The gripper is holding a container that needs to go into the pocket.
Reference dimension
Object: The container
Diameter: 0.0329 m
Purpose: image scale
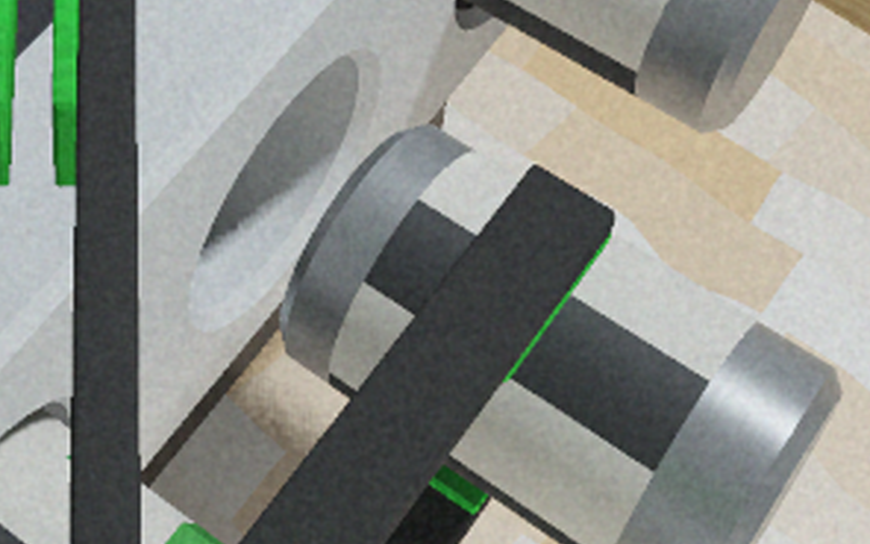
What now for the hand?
It's lined up and straight, so slide it straight in.
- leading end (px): (350, 232)
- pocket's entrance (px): (288, 191)
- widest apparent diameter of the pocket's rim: 294 px
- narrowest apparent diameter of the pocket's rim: 86 px
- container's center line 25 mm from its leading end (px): (528, 348)
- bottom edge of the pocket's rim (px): (209, 316)
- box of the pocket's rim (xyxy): [199, 63, 372, 317]
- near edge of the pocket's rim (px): (250, 166)
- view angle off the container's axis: 75°
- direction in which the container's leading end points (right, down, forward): [-0.78, -0.46, 0.43]
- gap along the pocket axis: 9.1 mm
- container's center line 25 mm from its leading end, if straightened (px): (528, 348)
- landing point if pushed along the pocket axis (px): (288, 193)
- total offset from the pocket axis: 0.6 mm
